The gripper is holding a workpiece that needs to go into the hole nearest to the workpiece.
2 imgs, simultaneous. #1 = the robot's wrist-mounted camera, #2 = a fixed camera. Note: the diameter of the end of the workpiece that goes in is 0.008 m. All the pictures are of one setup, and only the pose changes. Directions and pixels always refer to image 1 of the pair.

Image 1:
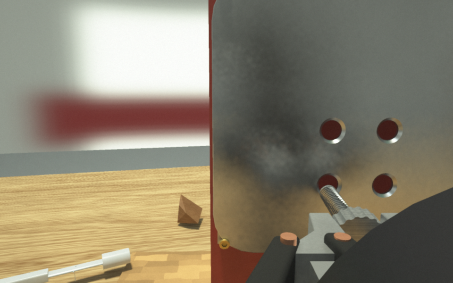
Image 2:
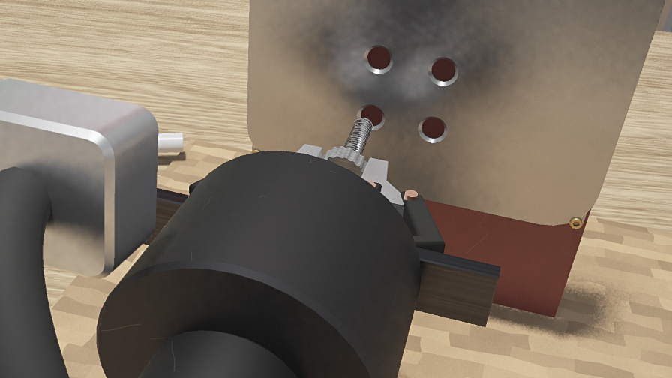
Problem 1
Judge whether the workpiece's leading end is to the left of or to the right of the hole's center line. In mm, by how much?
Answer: Left, 2 mm

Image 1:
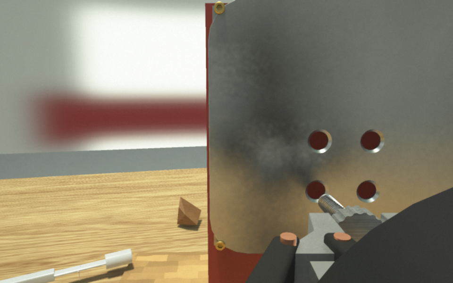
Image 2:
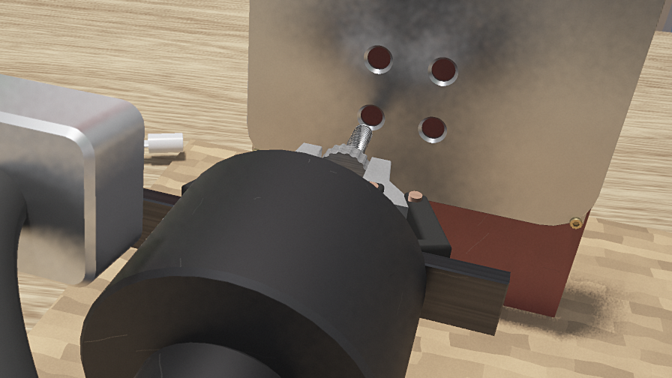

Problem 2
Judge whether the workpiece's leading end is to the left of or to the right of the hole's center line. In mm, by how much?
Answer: 0 mm

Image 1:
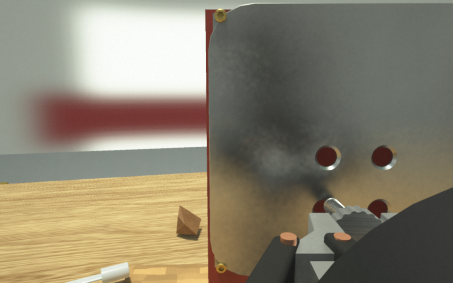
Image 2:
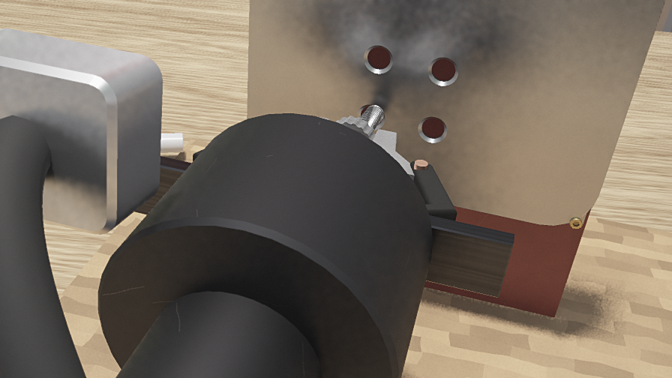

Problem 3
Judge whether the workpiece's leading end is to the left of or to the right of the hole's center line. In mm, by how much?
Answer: Right, 2 mm
